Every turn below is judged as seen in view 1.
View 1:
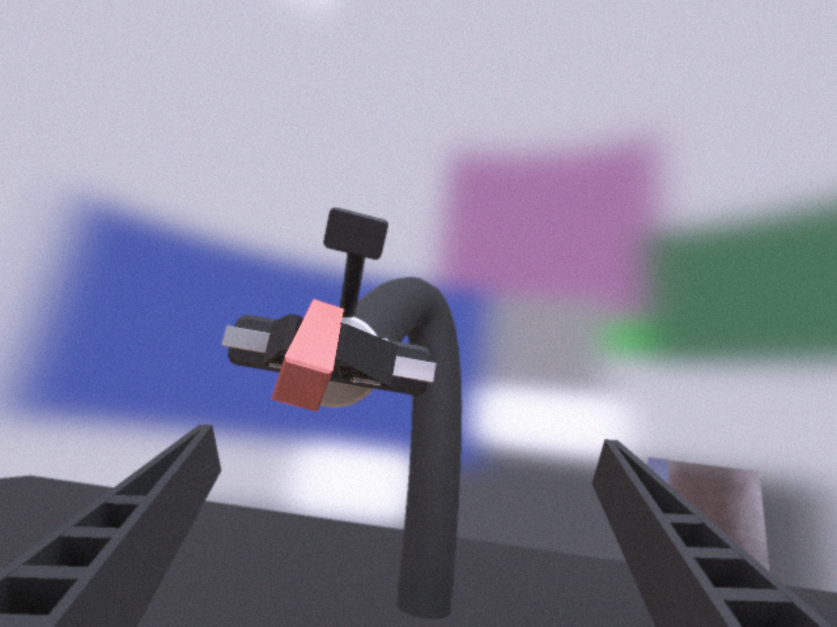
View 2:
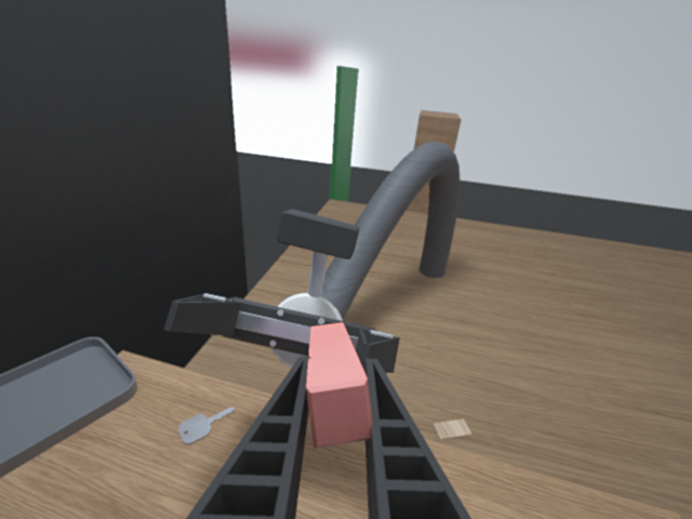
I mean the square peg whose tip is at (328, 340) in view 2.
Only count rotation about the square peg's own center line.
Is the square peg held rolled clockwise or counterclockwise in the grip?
clockwise
